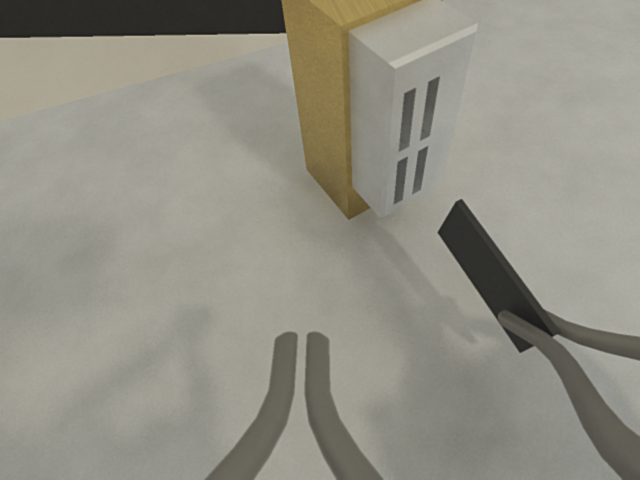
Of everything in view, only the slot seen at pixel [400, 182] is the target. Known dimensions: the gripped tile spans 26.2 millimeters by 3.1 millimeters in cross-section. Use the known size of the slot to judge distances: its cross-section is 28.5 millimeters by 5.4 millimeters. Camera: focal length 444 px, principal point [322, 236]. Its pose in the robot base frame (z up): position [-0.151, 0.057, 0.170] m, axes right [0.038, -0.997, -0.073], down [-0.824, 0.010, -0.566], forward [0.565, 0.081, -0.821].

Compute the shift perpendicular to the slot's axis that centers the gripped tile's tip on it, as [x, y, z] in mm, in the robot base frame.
[-3.8, 5.7, 3.4]
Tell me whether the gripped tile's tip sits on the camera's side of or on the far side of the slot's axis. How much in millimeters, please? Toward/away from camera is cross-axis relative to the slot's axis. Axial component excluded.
Far side, 6.5 mm
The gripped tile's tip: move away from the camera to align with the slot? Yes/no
No
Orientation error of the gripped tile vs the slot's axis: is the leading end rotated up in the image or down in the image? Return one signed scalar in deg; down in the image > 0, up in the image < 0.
-9.4
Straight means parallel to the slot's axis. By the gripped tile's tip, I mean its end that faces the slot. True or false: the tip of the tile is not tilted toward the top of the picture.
False
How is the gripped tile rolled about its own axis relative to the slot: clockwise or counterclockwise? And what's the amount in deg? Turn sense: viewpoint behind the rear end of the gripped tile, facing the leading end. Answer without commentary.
Clockwise, 2.4°
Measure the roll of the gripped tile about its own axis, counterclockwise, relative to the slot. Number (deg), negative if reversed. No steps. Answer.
-2.4
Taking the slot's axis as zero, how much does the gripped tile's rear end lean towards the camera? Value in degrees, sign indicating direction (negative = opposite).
-5.7
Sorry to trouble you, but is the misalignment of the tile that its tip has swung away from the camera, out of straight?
No
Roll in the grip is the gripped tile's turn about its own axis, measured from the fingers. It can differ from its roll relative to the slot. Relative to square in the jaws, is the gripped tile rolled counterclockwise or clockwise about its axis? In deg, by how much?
Counterclockwise, 5.3°
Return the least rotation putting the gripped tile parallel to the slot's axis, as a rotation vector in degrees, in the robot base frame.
[-5, 8, 5]
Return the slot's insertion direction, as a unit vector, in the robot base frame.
[0.83, 0.55, 0.00]
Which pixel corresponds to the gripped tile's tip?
[448, 216]
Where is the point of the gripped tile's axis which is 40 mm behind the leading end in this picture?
[506, 298]
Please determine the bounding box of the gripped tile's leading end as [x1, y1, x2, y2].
[436, 198, 461, 232]
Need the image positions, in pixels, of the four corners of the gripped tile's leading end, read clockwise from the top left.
[455, 201], [461, 198], [442, 229], [436, 232]
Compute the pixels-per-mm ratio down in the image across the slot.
2.3
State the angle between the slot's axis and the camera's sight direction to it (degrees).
60.2°
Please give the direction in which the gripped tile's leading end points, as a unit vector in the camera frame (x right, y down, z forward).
[-0.45, -0.80, 0.39]
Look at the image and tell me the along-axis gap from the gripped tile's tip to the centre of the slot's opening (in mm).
24.4 mm
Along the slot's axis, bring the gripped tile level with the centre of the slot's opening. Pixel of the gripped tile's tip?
[412, 180]
